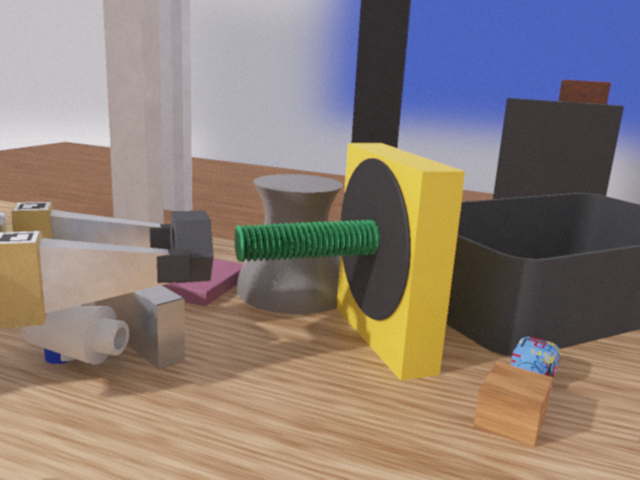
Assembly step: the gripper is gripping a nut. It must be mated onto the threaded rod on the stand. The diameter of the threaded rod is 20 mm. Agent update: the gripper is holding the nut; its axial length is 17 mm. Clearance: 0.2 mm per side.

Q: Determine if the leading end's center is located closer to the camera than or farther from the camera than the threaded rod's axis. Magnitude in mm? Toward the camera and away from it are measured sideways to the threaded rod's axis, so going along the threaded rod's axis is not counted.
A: Unclear from this view: somewhere between 6.0 mm closer and 5.0 mm farther. I'd look again from closer, or from another side.
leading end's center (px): [208, 245]
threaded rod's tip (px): [237, 243]
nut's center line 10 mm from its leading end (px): [188, 246]
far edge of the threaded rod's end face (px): [234, 243]
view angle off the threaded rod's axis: 79 degrees
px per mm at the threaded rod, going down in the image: 1.9
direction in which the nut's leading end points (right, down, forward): [0.94, -0.05, 0.33]
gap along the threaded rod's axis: 15.3 mm
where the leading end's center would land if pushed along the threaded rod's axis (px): [237, 243]
